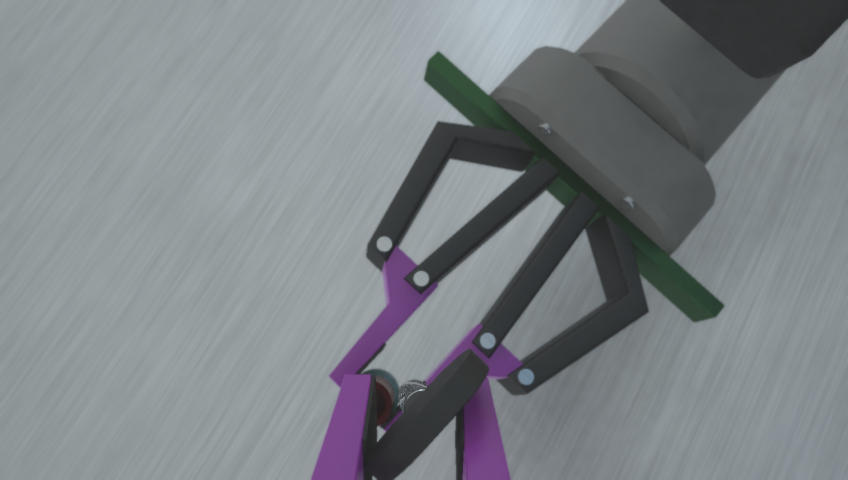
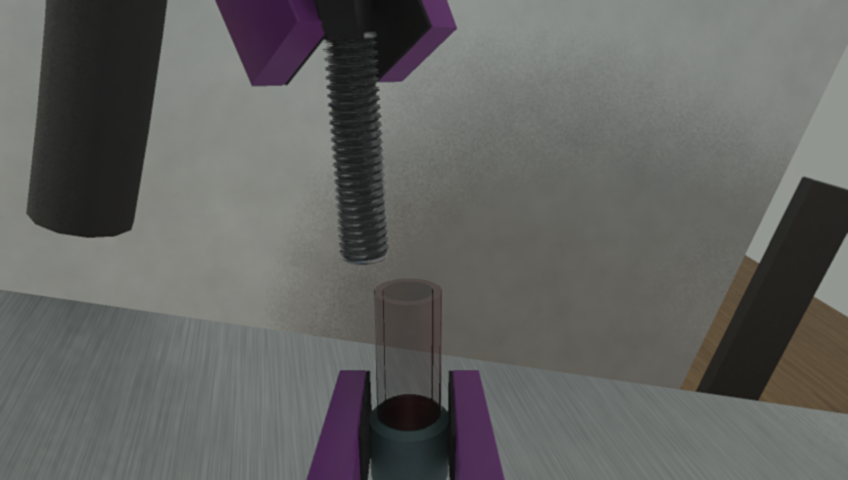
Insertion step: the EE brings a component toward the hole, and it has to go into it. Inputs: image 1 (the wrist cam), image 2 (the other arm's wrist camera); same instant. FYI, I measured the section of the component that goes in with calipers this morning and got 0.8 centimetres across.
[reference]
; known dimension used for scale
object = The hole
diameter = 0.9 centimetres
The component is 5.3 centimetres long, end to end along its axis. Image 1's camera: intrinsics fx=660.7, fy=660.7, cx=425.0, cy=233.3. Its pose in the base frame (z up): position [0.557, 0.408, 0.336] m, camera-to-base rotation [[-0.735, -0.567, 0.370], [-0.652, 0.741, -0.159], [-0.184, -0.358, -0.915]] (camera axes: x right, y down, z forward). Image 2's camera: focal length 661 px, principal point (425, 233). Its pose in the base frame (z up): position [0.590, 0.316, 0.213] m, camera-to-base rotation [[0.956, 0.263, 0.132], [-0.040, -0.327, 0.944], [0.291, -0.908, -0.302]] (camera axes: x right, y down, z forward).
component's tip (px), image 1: (413, 395)
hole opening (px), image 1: (368, 404)
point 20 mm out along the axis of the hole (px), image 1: (362, 412)
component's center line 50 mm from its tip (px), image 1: (429, 419)
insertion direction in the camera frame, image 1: [-0.02, 0.16, 0.99]
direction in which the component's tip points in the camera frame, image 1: [-0.07, 0.16, 0.98]
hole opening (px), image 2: (408, 291)
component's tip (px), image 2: (364, 256)
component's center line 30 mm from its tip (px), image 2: (351, 61)
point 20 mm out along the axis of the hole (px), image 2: (407, 181)
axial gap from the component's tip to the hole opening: 10.2 mm
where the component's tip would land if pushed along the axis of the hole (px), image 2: (366, 315)
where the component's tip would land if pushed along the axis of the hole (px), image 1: (413, 392)

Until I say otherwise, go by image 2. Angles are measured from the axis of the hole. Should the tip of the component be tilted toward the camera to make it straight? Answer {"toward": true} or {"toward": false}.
{"toward": true}

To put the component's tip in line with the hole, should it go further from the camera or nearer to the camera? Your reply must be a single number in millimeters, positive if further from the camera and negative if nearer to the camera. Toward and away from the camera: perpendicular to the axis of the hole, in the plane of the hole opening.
9.6

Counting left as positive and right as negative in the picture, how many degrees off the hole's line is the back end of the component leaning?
2°

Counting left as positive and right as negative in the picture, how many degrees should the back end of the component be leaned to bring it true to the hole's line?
-2°

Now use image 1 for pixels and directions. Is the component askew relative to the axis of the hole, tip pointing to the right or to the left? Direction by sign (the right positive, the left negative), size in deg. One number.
-3

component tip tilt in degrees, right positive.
-3

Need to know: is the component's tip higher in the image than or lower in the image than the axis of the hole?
higher
